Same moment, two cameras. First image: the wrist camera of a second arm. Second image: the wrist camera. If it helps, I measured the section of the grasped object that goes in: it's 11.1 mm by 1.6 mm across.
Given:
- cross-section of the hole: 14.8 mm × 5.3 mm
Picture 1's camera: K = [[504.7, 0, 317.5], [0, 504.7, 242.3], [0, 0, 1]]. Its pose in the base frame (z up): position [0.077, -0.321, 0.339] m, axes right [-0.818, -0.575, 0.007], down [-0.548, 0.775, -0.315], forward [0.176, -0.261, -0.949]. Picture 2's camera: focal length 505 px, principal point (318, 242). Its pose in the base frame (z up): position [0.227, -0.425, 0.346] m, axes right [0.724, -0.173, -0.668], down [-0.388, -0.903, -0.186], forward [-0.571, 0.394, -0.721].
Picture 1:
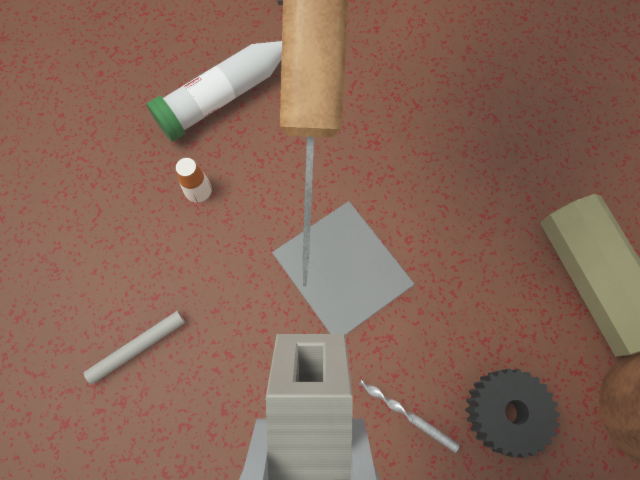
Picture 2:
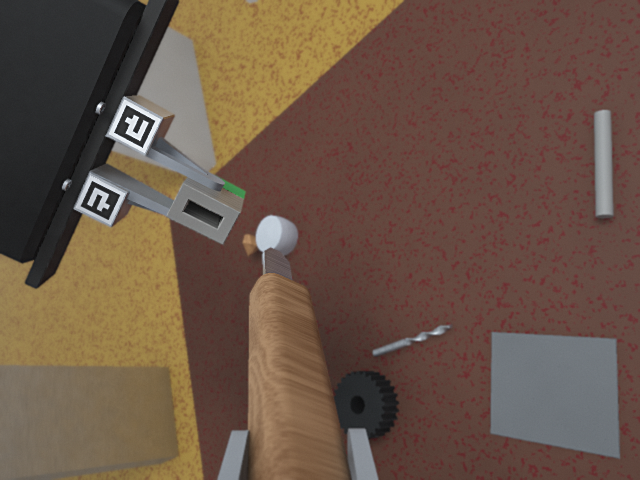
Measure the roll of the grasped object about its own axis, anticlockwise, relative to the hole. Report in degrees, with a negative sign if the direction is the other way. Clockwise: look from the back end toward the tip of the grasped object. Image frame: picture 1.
+1
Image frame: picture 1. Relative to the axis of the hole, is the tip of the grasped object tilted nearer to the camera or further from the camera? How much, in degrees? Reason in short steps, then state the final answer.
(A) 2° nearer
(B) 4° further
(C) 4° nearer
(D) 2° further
If it were straight, the grasped object would be seen about 69° from end-on
It's seen about 73° from end-on
Its back end leans 73 - 69 = 4° further from the camera, so its tip points nearer to the camera
Final answer: C
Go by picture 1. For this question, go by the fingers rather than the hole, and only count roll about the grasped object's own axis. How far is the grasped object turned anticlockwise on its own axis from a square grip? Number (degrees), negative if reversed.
-29
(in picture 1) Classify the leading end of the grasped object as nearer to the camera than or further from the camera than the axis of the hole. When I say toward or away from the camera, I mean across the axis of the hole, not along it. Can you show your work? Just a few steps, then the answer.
Picture 1: tip at (304, 283), hole at (310, 360)
Picture 2: tip at (275, 250), hole at (203, 214)
Let g be the gap along the axis, d the offset away from picture 1's camera, and s the offset to the right in picture 1
s ≈ -1.1 mm
In picture 1 it looks 19.5 mm out along the axis: 0.87 g + 0.49 d = 19.5
In picture 2 it looks 31.5 mm across the axis (right is positive): 1.0 d = 31.5
Solving: g = 4.7 mm, d = 31.5 mm
Final answer: Further
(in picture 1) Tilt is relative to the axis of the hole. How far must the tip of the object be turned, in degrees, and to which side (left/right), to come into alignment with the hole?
3 degrees, right
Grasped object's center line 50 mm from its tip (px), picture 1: (312, 84)
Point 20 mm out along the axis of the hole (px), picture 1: (309, 267)
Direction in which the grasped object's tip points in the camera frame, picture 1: [-0.04, 0.98, 0.21]
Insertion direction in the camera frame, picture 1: [0.00, 0.96, 0.28]
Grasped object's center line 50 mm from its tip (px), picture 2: (281, 313)
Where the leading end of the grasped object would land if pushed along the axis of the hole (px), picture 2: (275, 246)
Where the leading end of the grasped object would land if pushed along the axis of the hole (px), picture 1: (305, 301)
